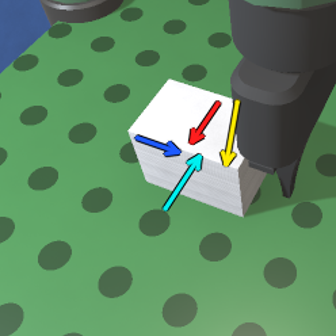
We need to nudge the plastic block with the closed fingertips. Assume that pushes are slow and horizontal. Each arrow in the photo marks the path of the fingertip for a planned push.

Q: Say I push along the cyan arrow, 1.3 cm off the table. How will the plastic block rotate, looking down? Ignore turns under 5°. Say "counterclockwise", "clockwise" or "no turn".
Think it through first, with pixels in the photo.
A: The push goes from [165, 208] to [199, 156].
In the photo, it goes mostly up.
The center of mass is at [206, 148]. Projected to the push's height, it's at [208, 162].
The push's line passes left of the center of mass.
Pushing up, left of the center of mass, turns it clockwise.
Answer: clockwise
